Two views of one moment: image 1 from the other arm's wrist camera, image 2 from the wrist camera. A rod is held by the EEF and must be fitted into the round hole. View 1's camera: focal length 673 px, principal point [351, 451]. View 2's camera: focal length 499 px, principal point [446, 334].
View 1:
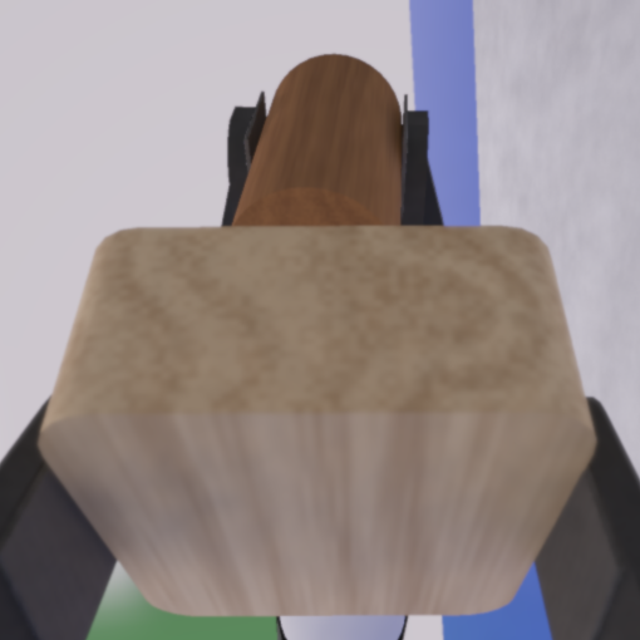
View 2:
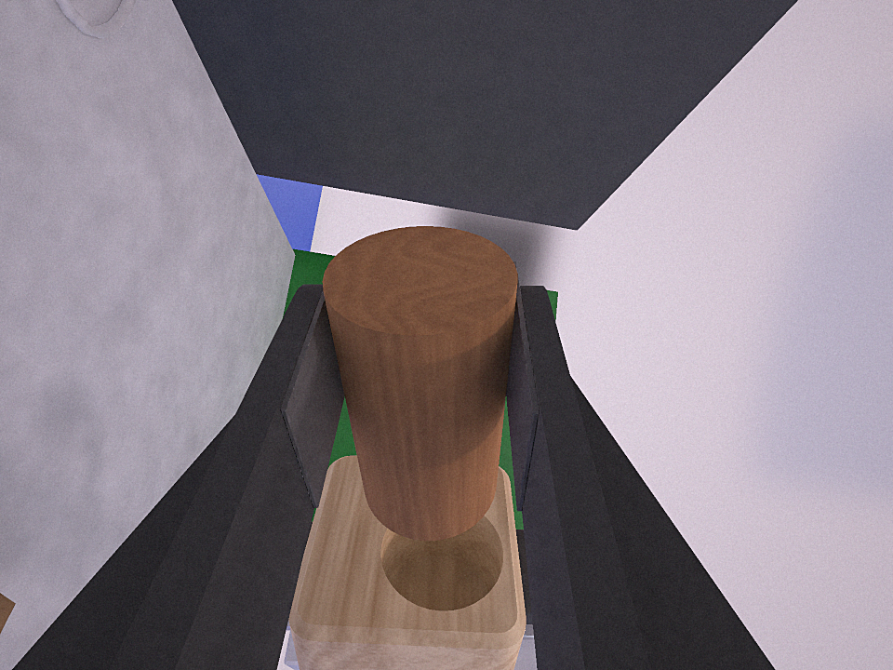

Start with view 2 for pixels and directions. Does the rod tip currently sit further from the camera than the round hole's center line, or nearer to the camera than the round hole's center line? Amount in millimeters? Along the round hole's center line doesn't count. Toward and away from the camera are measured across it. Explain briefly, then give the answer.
View 2: tip at [430, 477], round hole at [442, 549]
View 1: tip at [312, 269], round hole at [280, 389]
Let g be the gap along the axis, d the offset away from view 2's camera, and s the offset to the right in view 2
s ≈ -3.8 mm
In view 2 it looks 13.4 mm out along the axis: 0.56 g + 0.83 d + 0.02 s = 13.4
In view 1 it looks 19.2 mm out along the axis: 0.79 g + 0.61 d - 0.1 s = 19.2
Solving: g = 23.6 mm, d = 0.3 mm
Answer: Further, 0.3 mm
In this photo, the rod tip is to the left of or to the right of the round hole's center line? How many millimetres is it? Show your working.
Tip at [430, 477], round hole at [442, 549]
Gap along the axis ≈ 23.4 mm
Pushed straight in, it lands at [426, 545]
Its miss has a component of 16.3 px to the left
Scale that way ≈ 4.3 px/mm
Offset = 16.3 / 4.3 = 3.8 mm
Answer: Left, 3.8 mm
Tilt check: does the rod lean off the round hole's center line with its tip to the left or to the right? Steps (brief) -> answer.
Tip at [430, 477]
50 mm back along its center line: [420, 275]
If it were straight, that would be at [444, 254]
The difference has a component of 20.1 px to the left
At about 6.77 px/mm, that's 20.1 / 6.77 = 3.0 mm
Its rear end leans asin(3.0 / 50) = 3° that way, so its tip points to the right
Answer: Right
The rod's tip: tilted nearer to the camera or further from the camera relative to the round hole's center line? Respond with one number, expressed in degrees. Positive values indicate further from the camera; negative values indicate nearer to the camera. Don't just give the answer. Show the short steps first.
Tip at [430, 477]
50 mm back along its center line: [420, 275]
If it were straight, that would be at [444, 254]
The difference has a component of 19.2 px nearer to the camera
At about 2.92 px/mm, that's 19.2 / 2.92 = 6.6 mm
Its rear end leans asin(6.6 / 50) = 8° that way, so its tip points further from the camera
Answer: 8
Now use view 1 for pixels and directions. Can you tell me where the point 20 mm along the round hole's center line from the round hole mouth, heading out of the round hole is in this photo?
[287, 288]
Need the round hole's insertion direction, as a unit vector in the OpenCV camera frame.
[0.00, 0.84, -0.54]
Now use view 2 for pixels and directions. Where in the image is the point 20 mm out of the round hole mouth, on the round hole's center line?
[447, 491]
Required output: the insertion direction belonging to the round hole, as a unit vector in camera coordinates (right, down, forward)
[-0.06, 0.84, 0.55]
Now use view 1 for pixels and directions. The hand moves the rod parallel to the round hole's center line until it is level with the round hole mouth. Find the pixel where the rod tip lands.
[307, 385]
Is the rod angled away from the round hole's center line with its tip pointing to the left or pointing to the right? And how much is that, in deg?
Left, 4°
